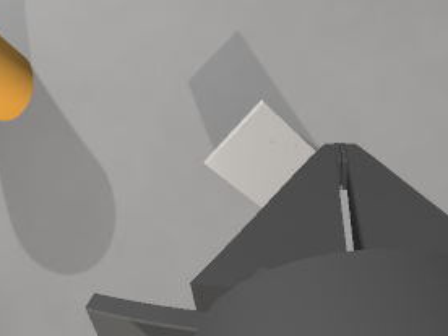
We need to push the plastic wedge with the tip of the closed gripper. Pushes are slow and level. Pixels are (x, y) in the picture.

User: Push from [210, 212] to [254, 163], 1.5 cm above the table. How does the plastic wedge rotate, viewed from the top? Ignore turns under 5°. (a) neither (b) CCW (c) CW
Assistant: a
